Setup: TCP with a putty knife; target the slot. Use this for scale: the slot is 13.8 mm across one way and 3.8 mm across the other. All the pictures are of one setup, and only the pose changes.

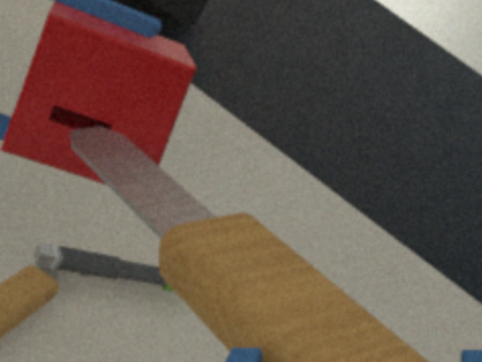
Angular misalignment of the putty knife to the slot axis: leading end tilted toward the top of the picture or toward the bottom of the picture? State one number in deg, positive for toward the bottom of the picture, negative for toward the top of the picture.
-7
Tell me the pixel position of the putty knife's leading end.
[85, 130]

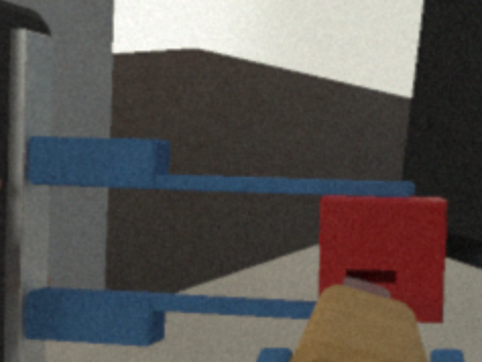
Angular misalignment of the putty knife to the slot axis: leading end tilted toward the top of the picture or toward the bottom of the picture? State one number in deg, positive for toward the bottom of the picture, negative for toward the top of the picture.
0
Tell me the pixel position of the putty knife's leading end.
[366, 283]

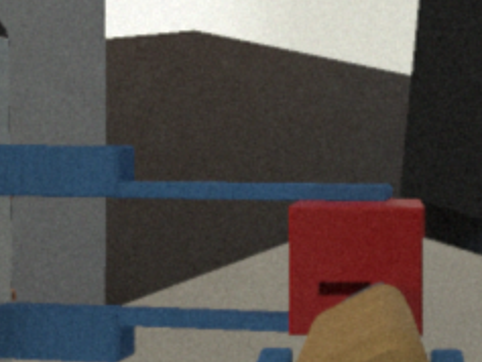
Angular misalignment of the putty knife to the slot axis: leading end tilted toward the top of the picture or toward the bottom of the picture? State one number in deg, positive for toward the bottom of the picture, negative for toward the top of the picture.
3
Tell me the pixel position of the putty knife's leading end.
[363, 291]

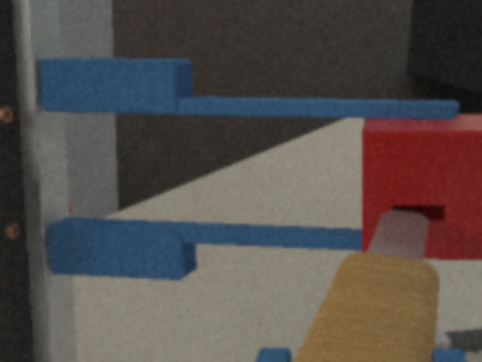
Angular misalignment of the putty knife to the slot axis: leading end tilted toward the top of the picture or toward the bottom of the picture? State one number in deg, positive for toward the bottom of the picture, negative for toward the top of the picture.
0
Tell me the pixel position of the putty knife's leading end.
[406, 213]

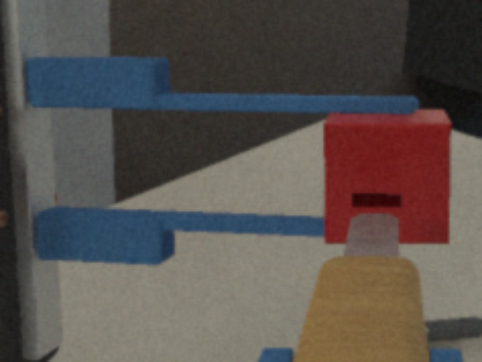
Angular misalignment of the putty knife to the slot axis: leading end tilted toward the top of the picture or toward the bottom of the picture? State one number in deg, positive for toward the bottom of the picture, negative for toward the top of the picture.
0
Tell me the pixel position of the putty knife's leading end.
[375, 215]
